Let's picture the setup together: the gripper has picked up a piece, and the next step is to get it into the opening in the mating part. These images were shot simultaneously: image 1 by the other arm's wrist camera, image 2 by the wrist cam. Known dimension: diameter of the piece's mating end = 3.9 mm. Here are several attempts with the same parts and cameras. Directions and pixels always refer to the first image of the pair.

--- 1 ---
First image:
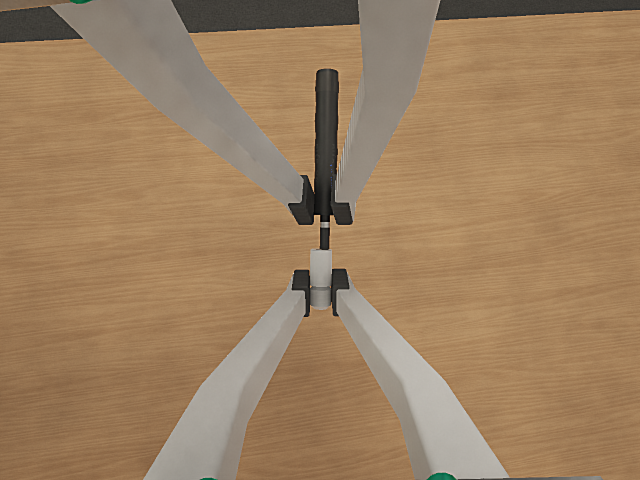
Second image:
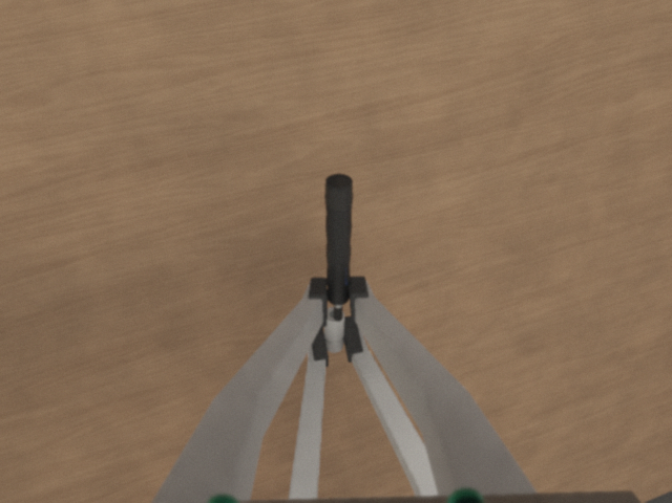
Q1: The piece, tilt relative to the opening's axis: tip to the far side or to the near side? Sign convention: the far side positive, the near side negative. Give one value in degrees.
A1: 0.0
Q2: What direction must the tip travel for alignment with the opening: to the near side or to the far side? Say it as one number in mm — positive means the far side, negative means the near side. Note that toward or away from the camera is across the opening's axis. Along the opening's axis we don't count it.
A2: 2.4
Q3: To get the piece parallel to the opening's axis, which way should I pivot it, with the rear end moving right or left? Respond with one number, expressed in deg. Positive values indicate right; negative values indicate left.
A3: 0.0
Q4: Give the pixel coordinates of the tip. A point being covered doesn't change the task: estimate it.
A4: (324, 249)
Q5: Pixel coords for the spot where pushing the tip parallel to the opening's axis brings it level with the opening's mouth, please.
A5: (324, 249)
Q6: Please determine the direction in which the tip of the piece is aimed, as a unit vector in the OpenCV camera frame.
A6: [-0.01, 1.00, 0.07]

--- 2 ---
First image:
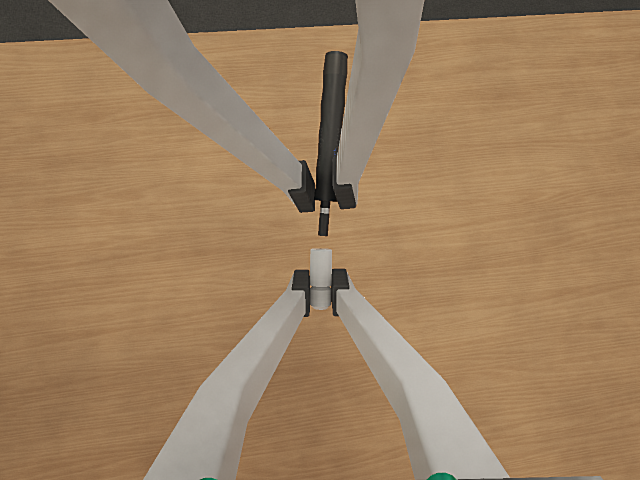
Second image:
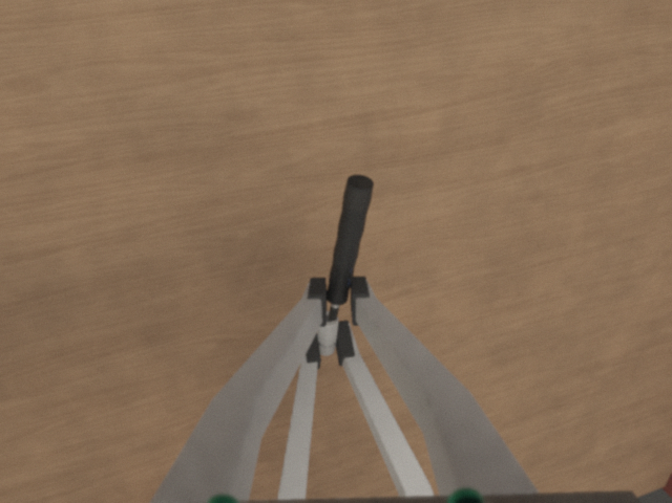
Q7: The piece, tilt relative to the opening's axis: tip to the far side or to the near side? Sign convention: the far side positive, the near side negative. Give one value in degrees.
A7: 0.6
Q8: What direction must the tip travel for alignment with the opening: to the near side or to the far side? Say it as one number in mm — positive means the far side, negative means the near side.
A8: 4.3
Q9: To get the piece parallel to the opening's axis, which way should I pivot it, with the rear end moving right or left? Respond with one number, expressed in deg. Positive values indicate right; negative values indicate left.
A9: -3.5
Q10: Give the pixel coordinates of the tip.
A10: (322, 235)
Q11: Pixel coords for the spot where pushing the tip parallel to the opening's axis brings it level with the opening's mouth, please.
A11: (322, 250)
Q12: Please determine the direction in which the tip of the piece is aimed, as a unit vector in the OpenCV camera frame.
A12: [-0.07, 0.99, 0.08]

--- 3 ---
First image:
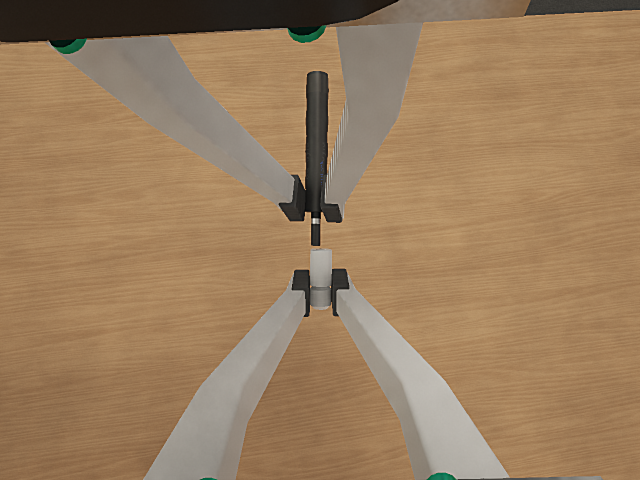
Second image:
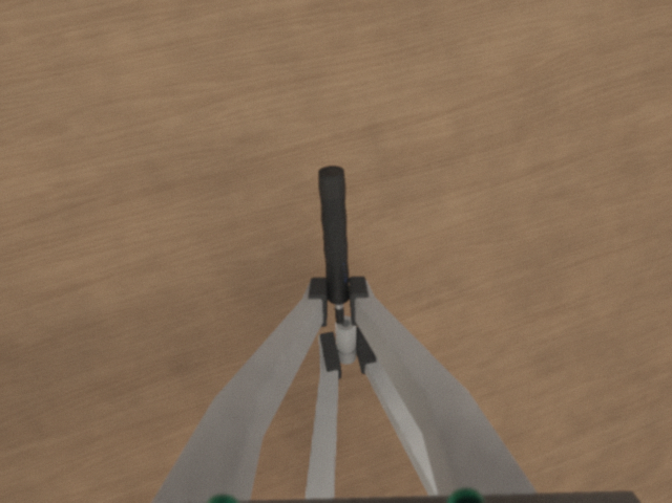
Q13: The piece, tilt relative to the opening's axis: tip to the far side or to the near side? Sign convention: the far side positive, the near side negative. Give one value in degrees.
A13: -2.8
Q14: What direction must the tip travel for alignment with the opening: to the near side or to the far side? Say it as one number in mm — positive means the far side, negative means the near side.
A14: -0.5
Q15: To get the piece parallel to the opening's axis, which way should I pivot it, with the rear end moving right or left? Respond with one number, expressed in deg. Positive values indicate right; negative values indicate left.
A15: 0.2
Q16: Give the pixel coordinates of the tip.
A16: (315, 245)
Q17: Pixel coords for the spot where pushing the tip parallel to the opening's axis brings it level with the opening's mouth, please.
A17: (315, 249)
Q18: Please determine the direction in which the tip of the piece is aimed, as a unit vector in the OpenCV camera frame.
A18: [-0.01, 1.00, 0.02]

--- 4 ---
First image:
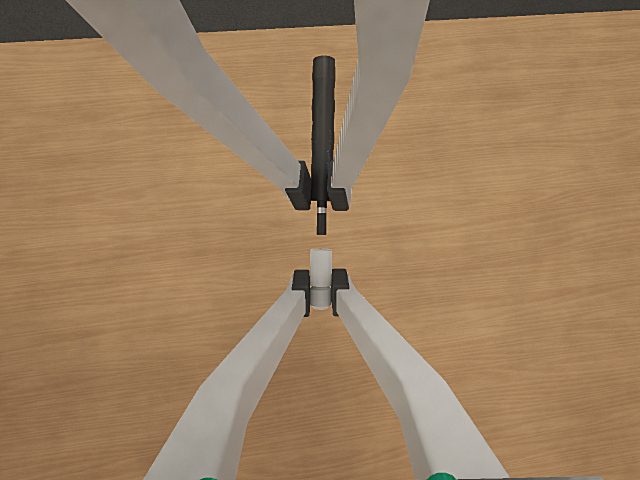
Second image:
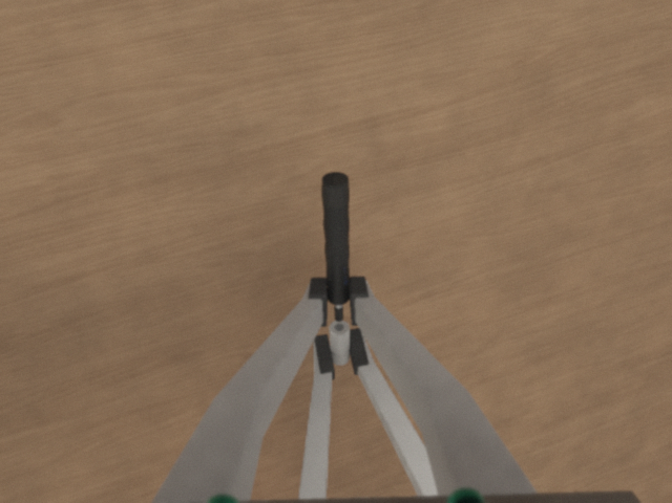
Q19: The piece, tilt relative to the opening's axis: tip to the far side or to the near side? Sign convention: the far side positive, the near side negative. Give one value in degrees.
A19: 0.0
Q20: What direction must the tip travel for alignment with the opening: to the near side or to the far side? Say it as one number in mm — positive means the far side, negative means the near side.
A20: 0.0
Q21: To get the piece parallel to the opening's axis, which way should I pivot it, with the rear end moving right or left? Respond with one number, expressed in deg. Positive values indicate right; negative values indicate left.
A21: 0.0
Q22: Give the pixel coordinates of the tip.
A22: (321, 234)
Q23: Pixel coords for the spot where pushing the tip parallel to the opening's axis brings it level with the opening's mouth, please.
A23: (321, 249)
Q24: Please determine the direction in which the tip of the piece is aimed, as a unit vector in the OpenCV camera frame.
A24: [-0.01, 1.00, 0.07]

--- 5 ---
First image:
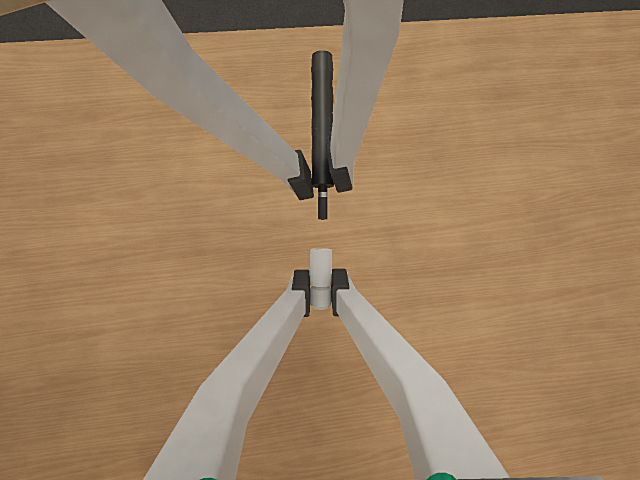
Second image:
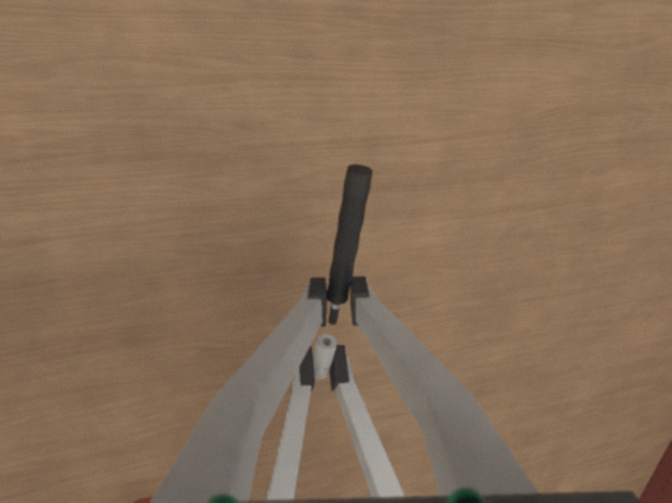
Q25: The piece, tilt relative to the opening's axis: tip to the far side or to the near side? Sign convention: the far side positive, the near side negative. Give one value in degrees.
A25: -7.8
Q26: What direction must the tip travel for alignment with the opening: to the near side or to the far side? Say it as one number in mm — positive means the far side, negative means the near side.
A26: -1.2
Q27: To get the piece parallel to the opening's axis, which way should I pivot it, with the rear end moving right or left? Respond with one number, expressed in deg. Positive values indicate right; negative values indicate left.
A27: 1.1
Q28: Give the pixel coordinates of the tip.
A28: (322, 219)
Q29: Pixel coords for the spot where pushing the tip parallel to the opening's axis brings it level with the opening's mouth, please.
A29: (322, 248)
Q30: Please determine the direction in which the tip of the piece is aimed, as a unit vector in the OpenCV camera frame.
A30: [0.00, 1.00, -0.07]

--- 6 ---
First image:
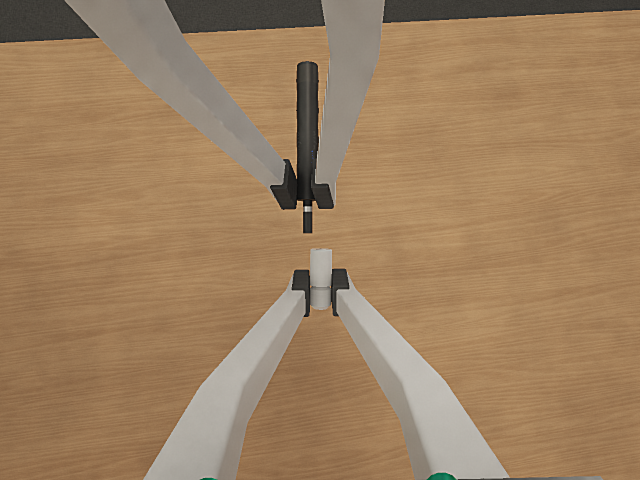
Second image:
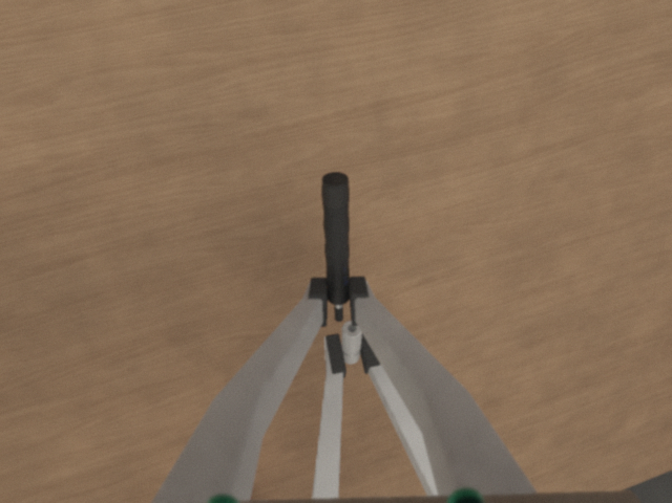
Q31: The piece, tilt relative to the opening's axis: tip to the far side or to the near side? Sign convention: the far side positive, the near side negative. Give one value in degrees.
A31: -4.3
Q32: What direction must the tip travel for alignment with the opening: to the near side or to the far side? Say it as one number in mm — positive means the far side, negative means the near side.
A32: -1.9
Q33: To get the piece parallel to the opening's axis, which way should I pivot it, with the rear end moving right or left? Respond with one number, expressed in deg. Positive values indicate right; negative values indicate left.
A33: 0.9
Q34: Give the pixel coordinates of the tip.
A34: (307, 233)
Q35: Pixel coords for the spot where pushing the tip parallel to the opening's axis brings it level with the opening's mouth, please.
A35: (307, 248)
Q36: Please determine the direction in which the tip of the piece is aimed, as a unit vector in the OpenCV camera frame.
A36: [0.00, 1.00, -0.01]
